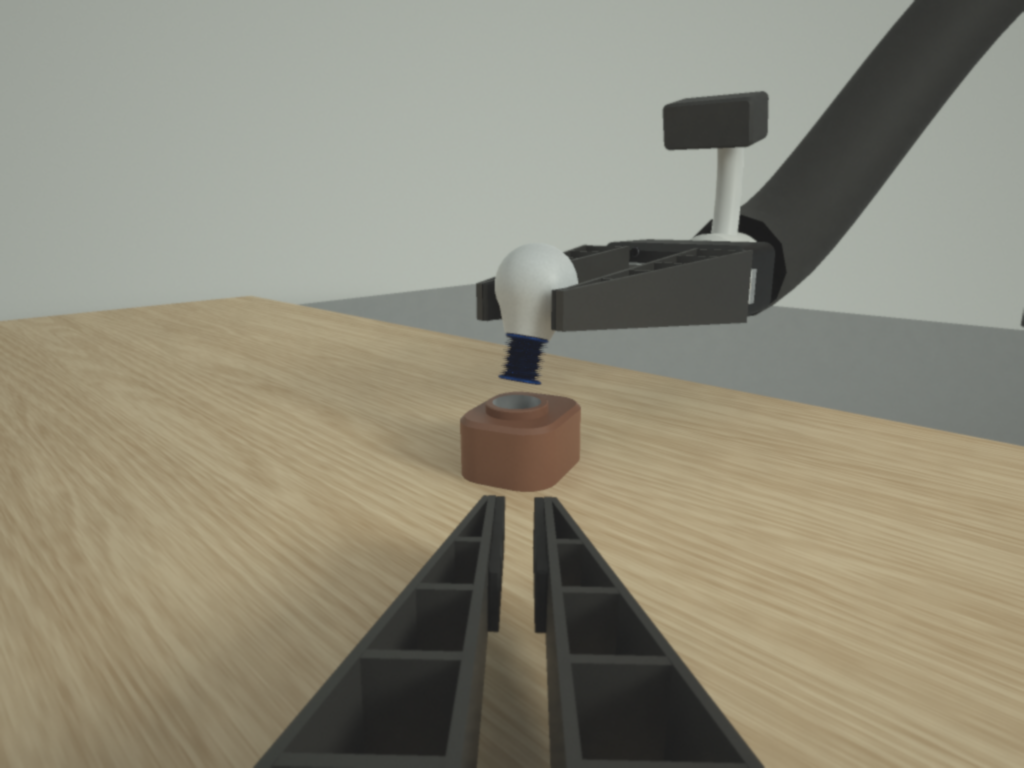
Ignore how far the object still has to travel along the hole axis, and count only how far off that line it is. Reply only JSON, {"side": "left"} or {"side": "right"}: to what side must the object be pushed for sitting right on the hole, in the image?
{"side": "left"}

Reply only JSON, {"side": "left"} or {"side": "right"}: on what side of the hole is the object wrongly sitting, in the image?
{"side": "right"}

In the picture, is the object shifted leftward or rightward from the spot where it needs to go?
It's shifted rightward.

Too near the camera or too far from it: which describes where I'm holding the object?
Too far from it.

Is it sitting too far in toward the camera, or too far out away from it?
Too far out away from it

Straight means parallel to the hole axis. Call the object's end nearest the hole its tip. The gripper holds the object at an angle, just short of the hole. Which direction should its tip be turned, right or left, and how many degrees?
Right, 10 degrees

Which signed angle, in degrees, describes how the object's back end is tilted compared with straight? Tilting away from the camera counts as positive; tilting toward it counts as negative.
+13°

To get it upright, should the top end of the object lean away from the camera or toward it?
toward

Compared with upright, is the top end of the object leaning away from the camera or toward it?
away
